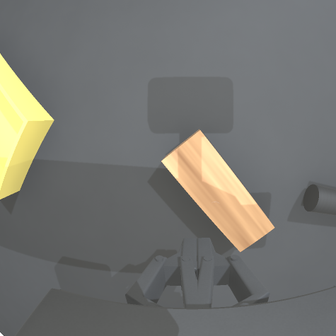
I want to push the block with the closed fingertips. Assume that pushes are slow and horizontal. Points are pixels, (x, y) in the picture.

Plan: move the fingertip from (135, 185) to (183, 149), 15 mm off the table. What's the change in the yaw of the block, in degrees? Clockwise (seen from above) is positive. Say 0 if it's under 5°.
28
